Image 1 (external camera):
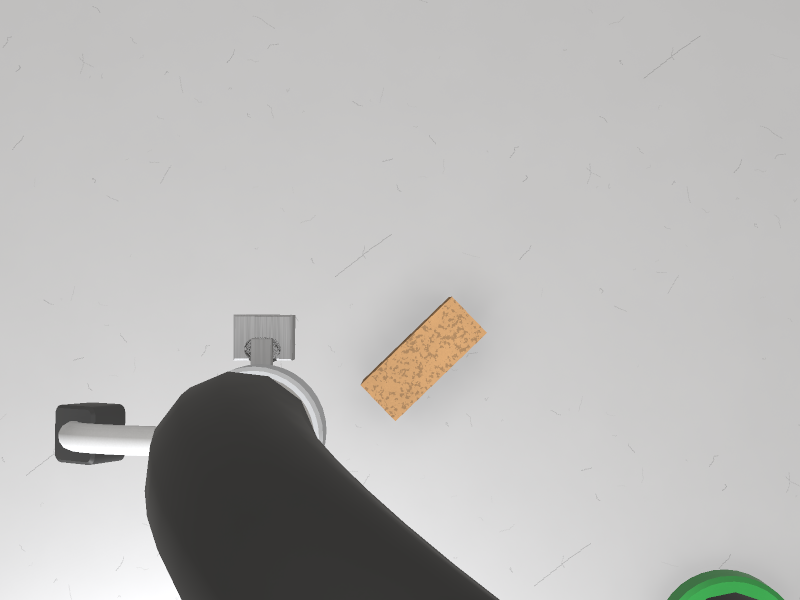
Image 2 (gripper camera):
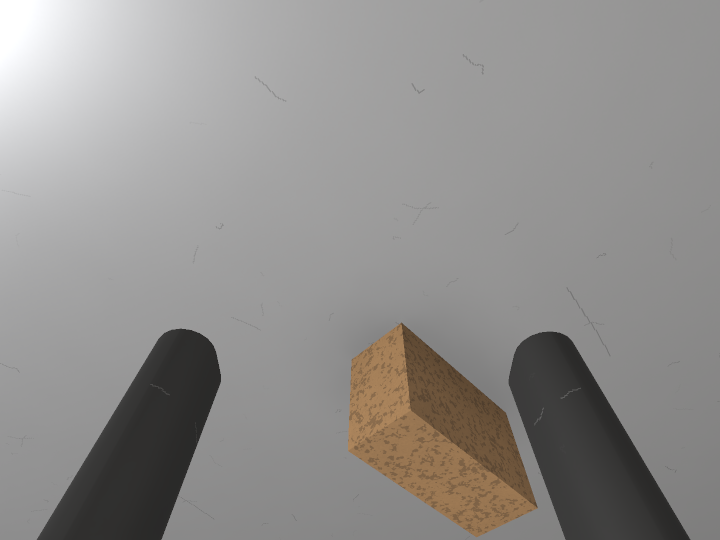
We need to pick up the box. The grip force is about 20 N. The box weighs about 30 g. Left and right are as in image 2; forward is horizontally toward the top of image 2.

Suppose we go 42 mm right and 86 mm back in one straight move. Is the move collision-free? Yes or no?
Yes
